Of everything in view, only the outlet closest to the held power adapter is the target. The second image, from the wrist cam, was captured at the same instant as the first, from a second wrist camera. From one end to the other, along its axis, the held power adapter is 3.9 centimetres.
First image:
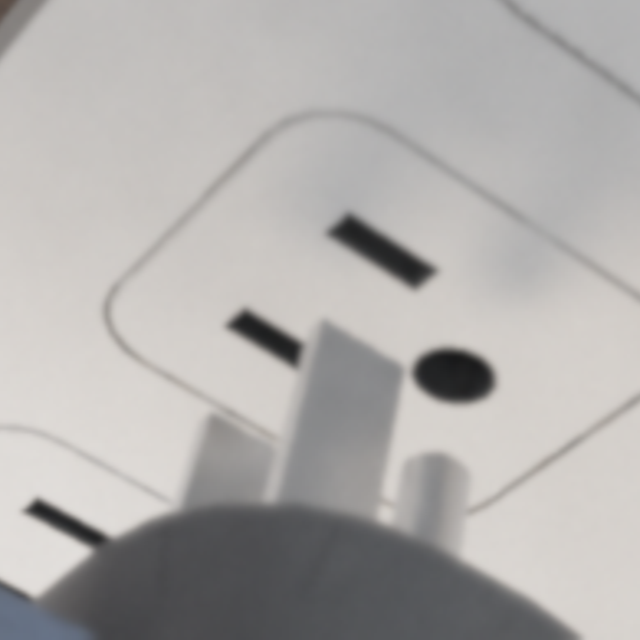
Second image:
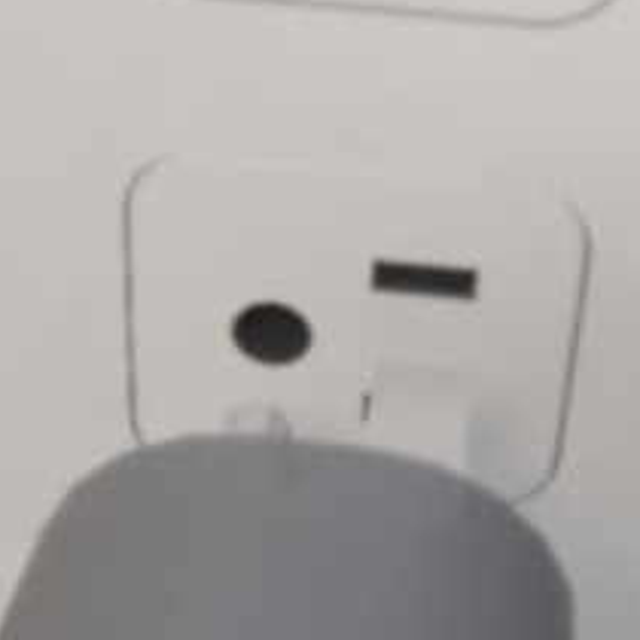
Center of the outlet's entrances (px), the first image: (388, 335)
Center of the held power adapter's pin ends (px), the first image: (365, 427)
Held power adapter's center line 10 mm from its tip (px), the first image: (334, 578)
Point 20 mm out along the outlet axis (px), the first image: (327, 617)
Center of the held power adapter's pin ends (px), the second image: (342, 432)
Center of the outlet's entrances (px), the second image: (350, 341)
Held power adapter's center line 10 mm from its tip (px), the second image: (319, 555)
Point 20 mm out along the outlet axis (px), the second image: (308, 577)
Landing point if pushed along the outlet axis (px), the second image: (356, 349)
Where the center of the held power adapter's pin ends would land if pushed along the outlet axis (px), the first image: (387, 327)
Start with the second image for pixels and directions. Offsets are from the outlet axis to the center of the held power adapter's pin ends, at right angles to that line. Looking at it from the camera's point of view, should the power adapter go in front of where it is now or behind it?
front
